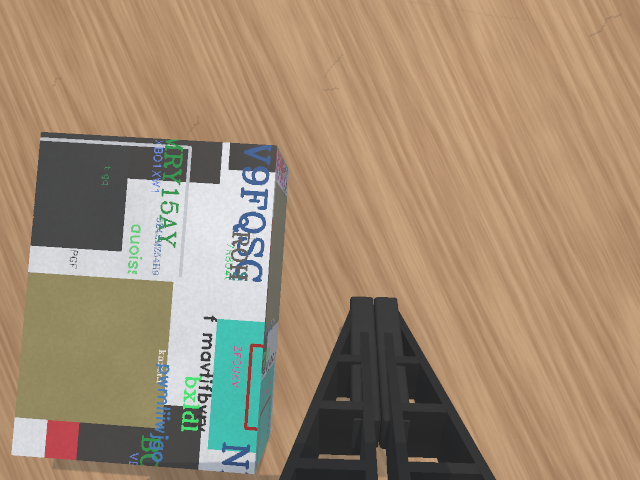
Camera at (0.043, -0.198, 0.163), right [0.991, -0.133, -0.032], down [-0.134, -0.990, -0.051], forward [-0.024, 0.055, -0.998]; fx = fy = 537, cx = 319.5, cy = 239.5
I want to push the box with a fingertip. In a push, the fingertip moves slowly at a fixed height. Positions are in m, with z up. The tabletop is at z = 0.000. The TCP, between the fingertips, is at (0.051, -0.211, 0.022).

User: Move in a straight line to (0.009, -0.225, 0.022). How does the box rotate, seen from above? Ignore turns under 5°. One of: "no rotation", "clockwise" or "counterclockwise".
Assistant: clockwise

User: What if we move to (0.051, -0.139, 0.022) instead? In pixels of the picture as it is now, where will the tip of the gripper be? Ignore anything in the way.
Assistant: (335, 45)

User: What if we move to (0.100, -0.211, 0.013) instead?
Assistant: (546, 285)
